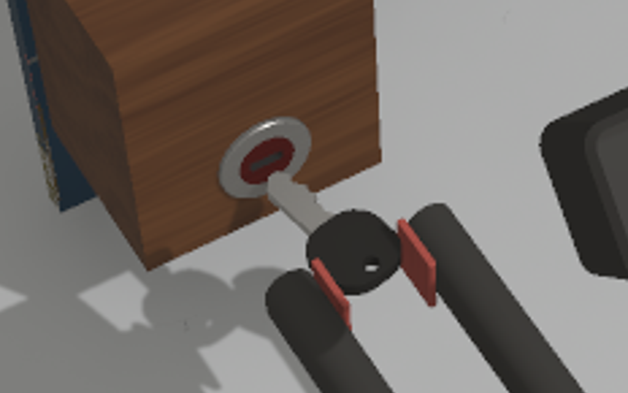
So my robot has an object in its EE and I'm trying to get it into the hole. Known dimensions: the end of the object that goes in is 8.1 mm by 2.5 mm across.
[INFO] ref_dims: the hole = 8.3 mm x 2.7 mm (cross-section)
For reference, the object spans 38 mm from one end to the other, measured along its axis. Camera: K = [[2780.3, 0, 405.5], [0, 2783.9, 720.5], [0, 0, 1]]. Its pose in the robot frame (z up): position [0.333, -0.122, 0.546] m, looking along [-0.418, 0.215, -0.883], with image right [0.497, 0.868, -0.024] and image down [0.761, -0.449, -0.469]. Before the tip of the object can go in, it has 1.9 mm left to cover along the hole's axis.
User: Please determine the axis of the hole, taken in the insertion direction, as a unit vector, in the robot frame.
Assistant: [-1.00, 0.00, 0.00]
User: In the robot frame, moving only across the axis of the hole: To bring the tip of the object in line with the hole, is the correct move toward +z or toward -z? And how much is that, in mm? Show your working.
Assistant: Move to the right ≈ 1.1 mm, along [0.00, 0.95, 0.31]
Move further from the camera ≈ -3.8 mm, along [0.00, 0.31, -0.95]
z: 1.1 × 0.31 + -3.8 × -0.95 = 4.0 mm
Final answer: +z, 4.0 mm
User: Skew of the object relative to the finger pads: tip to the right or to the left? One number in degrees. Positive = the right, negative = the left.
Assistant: -11
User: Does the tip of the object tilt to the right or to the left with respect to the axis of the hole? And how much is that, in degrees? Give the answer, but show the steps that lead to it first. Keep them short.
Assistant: Tip at (272, 177)
30 mm back along its center line: (358, 256)
If it were straight, that would be at (337, 269)
The difference has a component of 25.0 px to the right
At about 4.5 px/mm, that's 25.0 / 4.5 = 5.6 mm
Its rear end leans asin(5.6 / 30) = 11° that way, so its tip points to the left
Final answer: left, 11°
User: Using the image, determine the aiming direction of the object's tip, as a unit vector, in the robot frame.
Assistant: [-0.98, -0.19, 0.00]
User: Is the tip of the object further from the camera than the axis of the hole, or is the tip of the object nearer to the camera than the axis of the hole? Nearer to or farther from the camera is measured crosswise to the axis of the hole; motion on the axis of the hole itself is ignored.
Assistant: further
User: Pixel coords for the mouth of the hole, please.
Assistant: (266, 160)
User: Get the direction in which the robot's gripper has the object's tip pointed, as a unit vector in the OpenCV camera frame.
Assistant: [-0.66, -0.66, 0.37]
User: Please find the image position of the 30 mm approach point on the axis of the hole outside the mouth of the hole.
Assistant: (331, 252)
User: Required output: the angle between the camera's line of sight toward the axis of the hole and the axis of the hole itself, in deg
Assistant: 54°
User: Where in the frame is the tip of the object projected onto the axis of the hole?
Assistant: (270, 166)
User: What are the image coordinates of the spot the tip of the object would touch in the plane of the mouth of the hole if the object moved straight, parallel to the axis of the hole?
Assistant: (268, 171)
